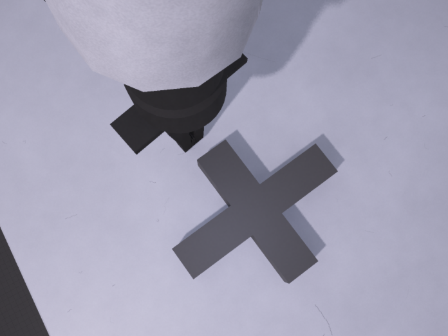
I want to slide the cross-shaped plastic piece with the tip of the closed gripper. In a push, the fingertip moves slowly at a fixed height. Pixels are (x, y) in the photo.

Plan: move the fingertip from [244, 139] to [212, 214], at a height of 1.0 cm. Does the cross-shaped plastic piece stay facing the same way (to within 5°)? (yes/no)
no
